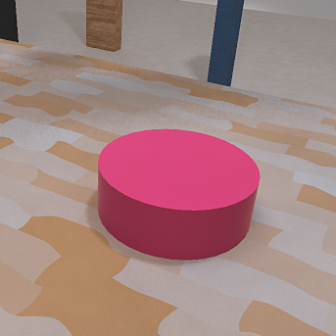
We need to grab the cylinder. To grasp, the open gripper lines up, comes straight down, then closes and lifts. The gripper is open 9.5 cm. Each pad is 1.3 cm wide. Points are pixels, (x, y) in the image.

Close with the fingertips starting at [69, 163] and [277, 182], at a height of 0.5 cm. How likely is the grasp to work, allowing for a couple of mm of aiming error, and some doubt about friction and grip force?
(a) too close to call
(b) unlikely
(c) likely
a
